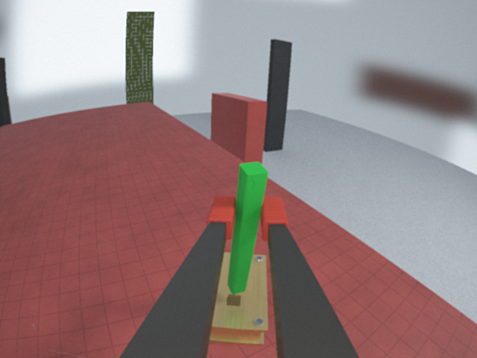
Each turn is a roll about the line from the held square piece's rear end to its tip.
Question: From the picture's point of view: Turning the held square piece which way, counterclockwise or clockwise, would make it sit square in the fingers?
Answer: Clockwise
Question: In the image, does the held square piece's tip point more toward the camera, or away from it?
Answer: Away
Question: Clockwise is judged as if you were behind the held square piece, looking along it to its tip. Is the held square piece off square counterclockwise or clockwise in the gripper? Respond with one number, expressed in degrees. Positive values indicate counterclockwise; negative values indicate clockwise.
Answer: 25
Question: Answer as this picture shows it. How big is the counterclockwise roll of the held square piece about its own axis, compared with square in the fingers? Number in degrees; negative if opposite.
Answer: 25
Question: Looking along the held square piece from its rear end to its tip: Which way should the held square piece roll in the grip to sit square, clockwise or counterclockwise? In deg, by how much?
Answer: 25° clockwise
